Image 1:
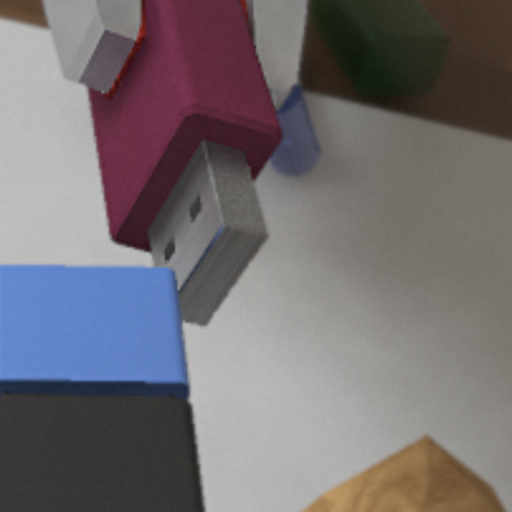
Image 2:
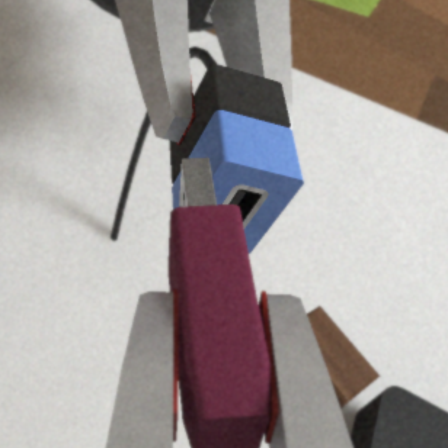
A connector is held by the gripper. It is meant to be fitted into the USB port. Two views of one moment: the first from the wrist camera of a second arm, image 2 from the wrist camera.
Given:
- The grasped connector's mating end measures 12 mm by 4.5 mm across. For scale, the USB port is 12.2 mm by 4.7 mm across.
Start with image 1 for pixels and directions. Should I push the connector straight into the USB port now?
Not yet. Tilt the connector's tail end 3° right, pivoting on its tip. Twist it 20° clockwise, as seen from its tail end. Move the connector 13.0 mm left and 5.8 mm away from the camera. Then slide it straight in.
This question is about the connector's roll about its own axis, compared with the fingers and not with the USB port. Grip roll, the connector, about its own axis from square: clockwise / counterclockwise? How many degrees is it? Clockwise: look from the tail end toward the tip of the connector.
0°
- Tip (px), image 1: (214, 278)
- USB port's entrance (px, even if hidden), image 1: (76, 358)
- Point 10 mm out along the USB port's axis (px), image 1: (72, 282)
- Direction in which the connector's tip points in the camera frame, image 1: [0.03, 0.73, -0.68]
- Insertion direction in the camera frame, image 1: [-0.02, 0.73, -0.68]
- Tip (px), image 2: (193, 181)
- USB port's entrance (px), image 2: (236, 212)
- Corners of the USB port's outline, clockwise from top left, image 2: (238, 188), (263, 194), (234, 234), (211, 229)
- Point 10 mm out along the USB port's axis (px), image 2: (242, 256)
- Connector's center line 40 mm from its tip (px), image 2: (226, 411)
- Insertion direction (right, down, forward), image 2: [-0.03, -0.73, 0.68]
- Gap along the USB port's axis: 2.7 mm
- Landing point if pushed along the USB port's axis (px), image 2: (192, 169)
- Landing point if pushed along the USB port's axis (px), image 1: (217, 300)
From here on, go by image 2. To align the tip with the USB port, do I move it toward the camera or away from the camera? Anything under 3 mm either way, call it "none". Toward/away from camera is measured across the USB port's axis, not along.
Away
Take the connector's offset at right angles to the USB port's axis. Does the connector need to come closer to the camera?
No.
